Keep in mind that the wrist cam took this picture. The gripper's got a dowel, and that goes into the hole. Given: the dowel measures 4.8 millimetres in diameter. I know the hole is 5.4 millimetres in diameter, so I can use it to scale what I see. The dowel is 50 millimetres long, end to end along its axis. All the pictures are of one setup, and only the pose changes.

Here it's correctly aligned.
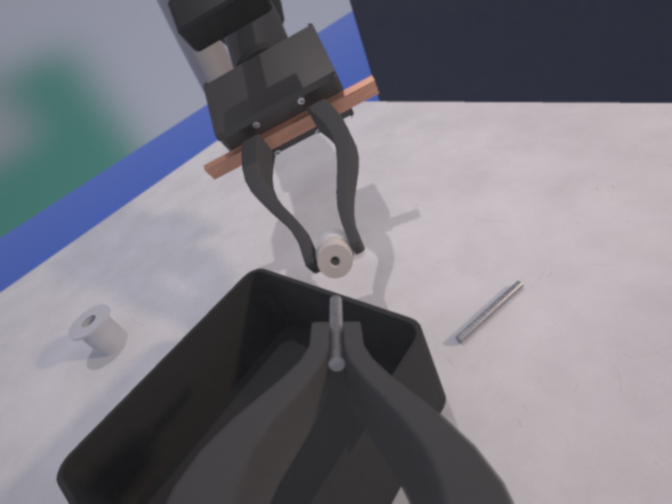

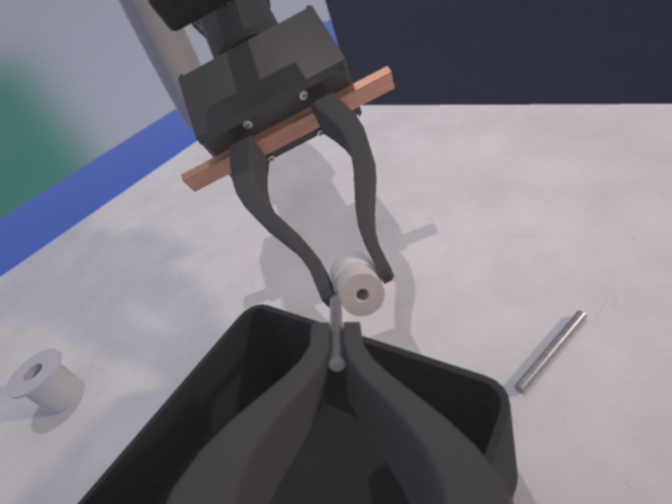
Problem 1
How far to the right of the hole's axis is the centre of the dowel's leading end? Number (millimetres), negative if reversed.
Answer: -11.2

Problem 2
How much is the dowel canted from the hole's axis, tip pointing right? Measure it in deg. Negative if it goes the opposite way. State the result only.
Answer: 5
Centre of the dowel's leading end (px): [335, 300]
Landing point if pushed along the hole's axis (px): [335, 297]

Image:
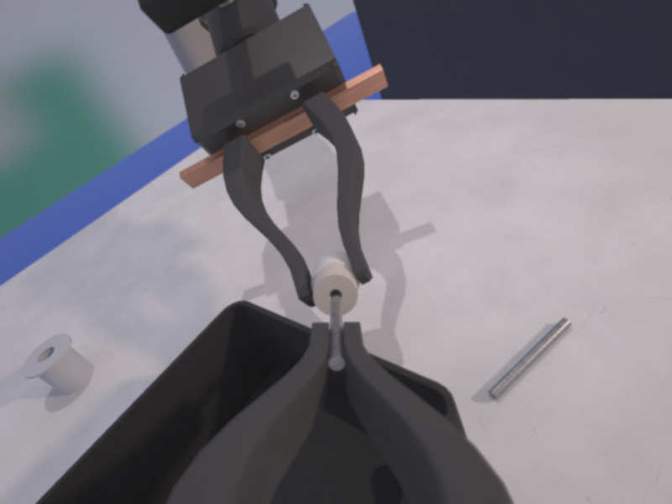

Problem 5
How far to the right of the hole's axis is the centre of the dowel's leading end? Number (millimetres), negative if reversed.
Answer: 0.1

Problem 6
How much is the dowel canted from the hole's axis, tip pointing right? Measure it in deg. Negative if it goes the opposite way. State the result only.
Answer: 0

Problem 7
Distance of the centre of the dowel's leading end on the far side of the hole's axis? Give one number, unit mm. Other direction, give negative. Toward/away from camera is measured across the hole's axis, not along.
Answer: -0.1

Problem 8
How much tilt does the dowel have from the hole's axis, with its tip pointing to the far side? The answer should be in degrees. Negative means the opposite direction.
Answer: 0
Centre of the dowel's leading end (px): [335, 301]
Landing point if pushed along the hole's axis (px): [335, 295]

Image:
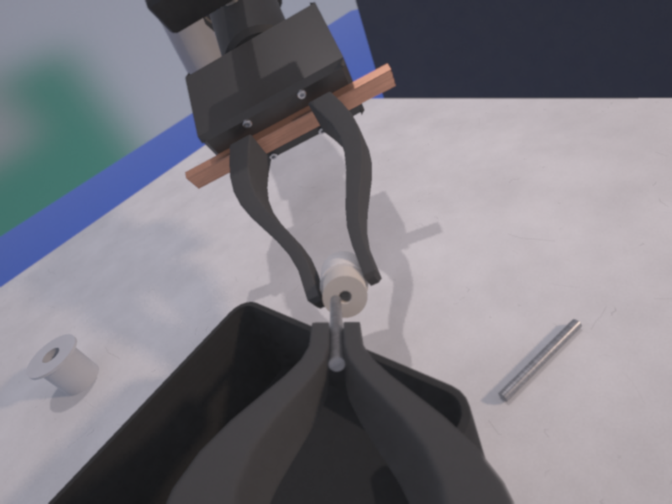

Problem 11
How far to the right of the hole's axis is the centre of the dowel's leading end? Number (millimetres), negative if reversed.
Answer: -4.0

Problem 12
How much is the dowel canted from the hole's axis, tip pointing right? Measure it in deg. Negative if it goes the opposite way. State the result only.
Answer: 0

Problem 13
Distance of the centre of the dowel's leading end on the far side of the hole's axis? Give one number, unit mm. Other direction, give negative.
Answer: -0.7

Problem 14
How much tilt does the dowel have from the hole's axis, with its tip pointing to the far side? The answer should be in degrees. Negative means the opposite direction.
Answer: 0
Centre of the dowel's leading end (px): [335, 300]
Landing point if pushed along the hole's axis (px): [335, 295]

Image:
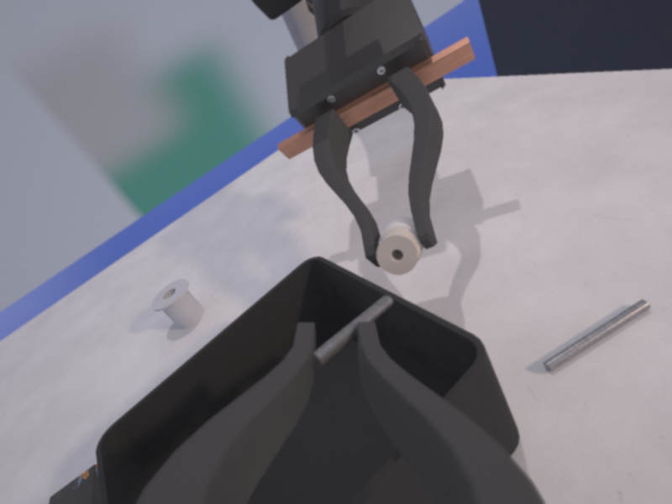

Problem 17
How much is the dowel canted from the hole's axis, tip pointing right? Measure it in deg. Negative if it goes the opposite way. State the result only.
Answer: 16

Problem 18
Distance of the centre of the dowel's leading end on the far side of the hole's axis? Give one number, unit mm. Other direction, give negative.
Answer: 9.3

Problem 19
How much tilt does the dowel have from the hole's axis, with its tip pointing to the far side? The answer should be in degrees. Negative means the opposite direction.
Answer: -7
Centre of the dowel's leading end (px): [387, 301]
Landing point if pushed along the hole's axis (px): [396, 275]

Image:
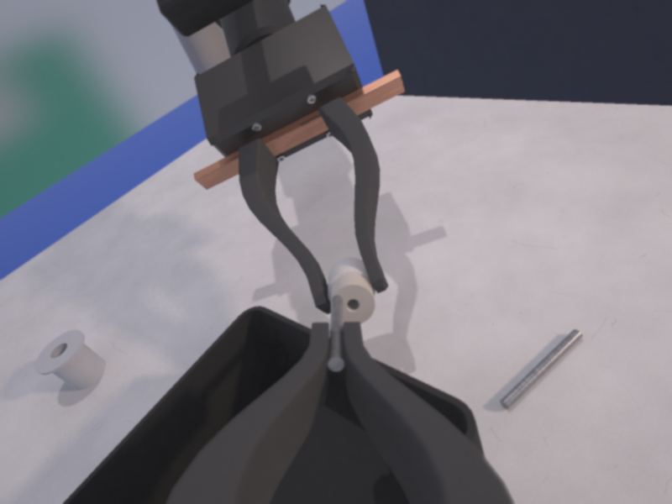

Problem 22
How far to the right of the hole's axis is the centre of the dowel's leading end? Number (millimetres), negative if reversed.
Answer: -6.5

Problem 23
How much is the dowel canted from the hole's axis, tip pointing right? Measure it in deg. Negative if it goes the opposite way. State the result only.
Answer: 1

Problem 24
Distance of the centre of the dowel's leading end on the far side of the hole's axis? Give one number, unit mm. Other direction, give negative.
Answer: -6.2

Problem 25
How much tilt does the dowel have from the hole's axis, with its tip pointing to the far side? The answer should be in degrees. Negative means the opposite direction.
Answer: 2
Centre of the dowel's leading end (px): [337, 300]
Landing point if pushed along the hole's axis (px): [337, 293]

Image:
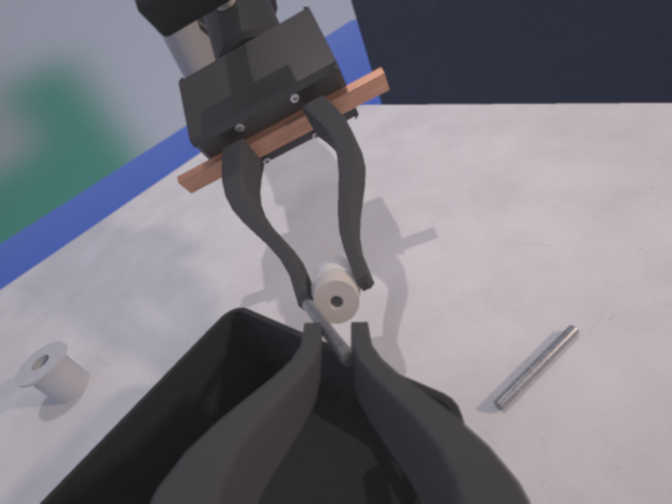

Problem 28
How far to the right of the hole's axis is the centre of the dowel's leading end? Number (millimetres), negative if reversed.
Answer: -11.6

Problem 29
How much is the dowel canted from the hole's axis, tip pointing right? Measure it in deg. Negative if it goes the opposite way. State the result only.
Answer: -17

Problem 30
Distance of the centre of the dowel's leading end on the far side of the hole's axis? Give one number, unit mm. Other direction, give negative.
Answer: 1.0

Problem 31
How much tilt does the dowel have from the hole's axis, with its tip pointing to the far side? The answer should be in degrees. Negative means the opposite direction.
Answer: 3
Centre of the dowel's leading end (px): [308, 304]
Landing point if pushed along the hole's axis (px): [308, 302]

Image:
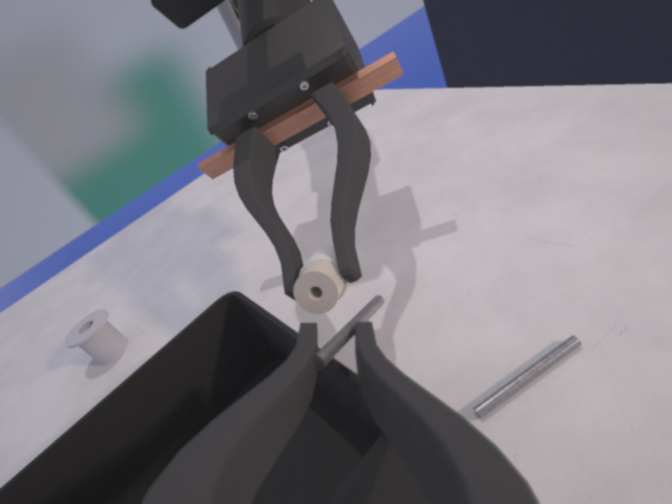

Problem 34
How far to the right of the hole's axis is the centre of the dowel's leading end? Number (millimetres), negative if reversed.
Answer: 25.2

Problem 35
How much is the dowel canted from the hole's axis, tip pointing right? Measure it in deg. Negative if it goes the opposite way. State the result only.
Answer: 15

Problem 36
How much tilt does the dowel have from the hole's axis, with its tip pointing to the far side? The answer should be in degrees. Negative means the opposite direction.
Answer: -8
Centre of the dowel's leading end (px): [379, 300]
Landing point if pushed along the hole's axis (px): [379, 299]
